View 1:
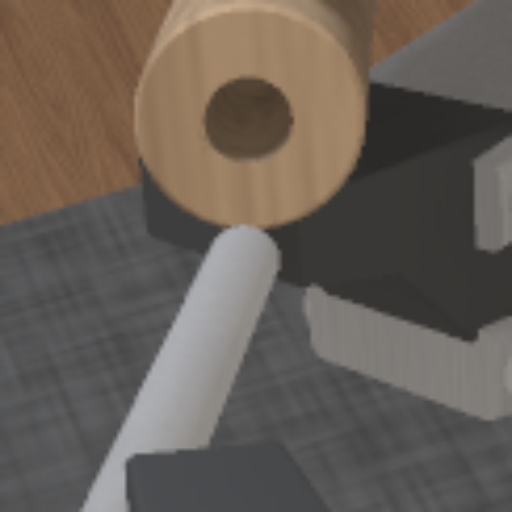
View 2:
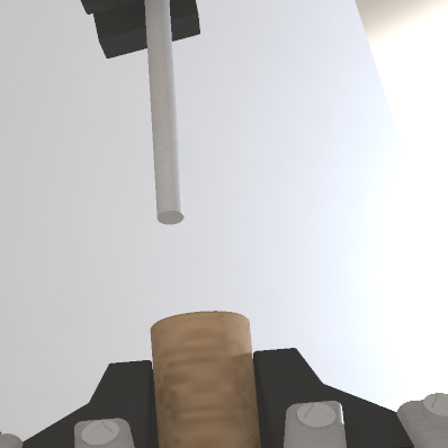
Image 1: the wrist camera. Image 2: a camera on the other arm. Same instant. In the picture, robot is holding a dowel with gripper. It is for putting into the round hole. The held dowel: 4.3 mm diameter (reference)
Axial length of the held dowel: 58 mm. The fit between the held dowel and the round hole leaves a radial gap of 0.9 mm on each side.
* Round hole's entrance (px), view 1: [248, 121]
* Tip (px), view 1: [244, 259]
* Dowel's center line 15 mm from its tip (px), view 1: [201, 356]
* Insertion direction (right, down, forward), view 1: [0.14, -0.51, 0.85]
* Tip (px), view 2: [170, 217]
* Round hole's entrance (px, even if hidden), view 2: [199, 324]
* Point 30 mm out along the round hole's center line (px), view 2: [185, 146]
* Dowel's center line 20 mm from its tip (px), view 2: [163, 108]
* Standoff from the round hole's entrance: 0.0177 m
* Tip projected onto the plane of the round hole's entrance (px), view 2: [178, 324]
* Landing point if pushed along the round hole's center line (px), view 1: [264, 166]
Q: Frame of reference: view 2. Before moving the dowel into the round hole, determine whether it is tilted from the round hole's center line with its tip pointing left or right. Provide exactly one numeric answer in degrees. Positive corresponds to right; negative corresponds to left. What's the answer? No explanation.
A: -0.7
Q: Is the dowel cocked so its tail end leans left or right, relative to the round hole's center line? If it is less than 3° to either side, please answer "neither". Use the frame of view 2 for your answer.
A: neither
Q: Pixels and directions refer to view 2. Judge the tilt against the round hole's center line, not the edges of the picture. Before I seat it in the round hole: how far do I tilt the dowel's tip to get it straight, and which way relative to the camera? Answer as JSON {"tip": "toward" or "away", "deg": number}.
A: {"tip": "away", "deg": 4.7}
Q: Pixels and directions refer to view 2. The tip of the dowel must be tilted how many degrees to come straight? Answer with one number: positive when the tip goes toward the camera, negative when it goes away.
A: -4.7°
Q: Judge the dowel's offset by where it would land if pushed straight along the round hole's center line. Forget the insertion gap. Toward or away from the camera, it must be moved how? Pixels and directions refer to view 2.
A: Away from the camera
